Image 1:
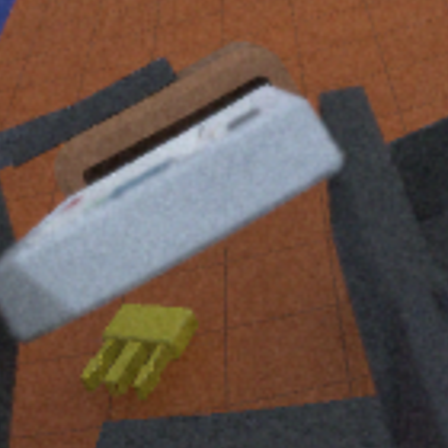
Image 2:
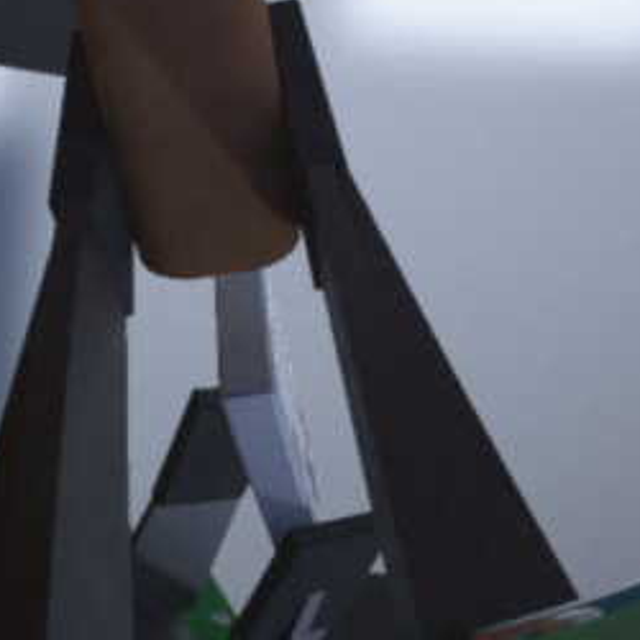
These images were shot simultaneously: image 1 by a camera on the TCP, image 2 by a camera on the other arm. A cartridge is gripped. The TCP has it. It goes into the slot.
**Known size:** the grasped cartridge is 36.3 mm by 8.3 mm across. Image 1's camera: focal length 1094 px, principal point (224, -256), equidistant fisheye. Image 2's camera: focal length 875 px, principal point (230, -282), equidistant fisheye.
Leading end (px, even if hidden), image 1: (180, 166)
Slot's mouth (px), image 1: (184, 146)
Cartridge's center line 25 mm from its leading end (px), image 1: (174, 184)
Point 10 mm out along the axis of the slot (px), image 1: (183, 152)
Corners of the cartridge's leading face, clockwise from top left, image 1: (69, 202), (267, 88), (291, 127), (92, 241)
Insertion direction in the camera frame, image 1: [-0.02, 0.25, 0.97]
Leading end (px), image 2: (241, 310)
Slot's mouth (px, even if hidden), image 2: (213, 180)
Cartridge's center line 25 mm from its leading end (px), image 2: (267, 402)
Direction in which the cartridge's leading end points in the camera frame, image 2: [-0.18, -0.98, -0.11]
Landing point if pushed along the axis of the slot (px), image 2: (214, 181)
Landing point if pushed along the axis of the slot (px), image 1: (183, 146)
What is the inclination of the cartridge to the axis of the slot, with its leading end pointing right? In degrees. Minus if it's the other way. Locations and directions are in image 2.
-2
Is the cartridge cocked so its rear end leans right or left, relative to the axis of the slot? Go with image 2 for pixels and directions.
Right
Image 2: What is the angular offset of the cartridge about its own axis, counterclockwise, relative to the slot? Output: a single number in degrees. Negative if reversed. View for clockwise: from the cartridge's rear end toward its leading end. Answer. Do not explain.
+1
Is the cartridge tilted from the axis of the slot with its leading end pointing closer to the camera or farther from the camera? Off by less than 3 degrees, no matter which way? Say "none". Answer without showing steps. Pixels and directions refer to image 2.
none
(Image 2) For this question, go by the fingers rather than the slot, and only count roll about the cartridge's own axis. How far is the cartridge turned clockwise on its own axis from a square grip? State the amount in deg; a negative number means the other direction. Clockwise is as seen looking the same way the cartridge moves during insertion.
-22
